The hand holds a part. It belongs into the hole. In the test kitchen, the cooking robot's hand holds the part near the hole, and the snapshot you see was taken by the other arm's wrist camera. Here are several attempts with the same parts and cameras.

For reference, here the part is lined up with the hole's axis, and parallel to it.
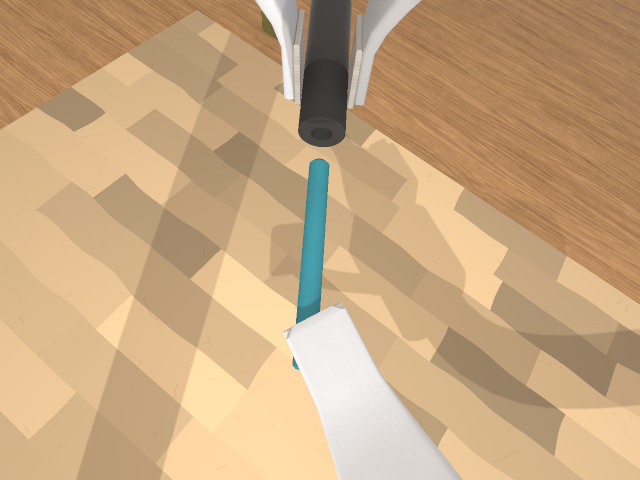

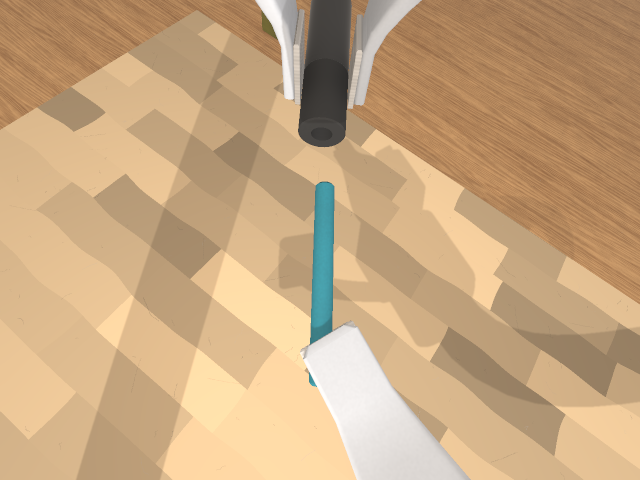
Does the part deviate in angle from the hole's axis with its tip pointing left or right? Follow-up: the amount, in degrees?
left, 2.2 degrees
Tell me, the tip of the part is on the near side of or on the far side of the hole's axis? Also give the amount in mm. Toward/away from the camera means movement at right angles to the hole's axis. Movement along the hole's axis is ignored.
far side, 6 mm
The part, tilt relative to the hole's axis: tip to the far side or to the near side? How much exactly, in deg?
near side, 0.5 degrees
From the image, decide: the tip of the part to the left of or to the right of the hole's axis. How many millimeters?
right, 2 mm
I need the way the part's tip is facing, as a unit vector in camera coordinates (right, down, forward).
[0.03, -0.96, 0.28]

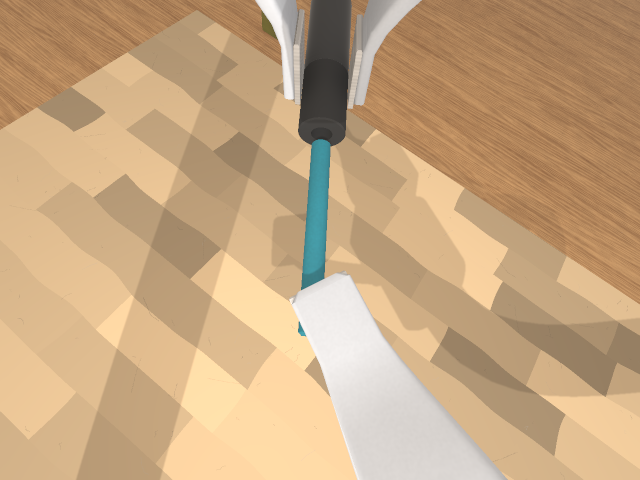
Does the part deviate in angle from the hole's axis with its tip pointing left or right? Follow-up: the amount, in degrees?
left, 0.7 degrees
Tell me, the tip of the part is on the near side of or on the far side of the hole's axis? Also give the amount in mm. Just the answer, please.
far side, 2 mm
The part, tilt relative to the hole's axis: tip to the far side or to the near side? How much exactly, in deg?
far side, 2.7 degrees
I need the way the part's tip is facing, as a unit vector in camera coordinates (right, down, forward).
[0.05, -0.94, 0.34]

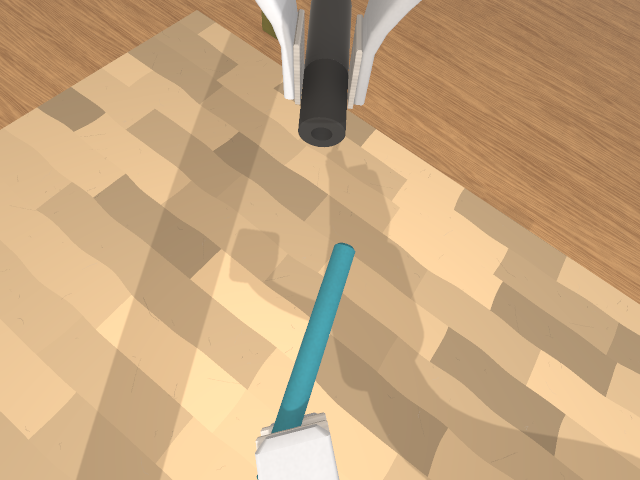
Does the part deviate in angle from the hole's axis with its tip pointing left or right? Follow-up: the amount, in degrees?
right, 14.8 degrees
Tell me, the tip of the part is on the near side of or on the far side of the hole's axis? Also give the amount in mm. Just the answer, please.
0 mm
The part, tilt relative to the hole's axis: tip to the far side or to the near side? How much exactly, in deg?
far side, 1.9 degrees
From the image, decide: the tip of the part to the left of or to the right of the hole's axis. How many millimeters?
right, 9 mm
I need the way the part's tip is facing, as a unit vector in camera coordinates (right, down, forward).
[0.32, -0.90, 0.31]

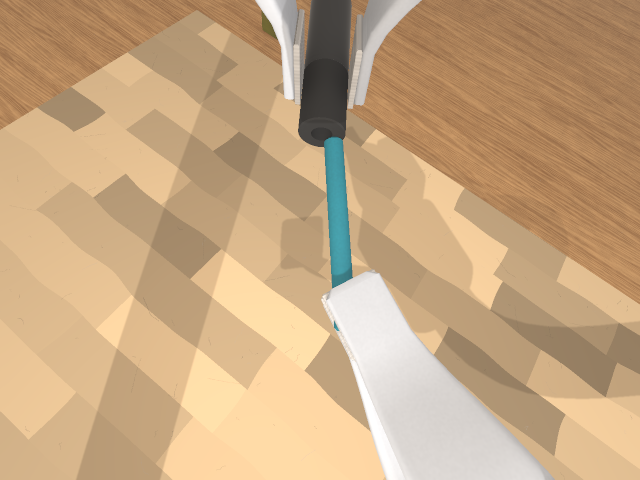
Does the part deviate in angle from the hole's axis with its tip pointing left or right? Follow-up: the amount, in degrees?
left, 6.5 degrees
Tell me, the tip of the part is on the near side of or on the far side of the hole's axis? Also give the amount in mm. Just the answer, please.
far side, 2 mm
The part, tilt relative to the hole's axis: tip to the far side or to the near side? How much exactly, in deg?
near side, 3.2 degrees
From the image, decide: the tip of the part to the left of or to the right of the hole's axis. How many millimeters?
right, 4 mm
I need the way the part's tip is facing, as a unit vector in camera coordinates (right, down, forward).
[-0.05, -0.97, 0.24]
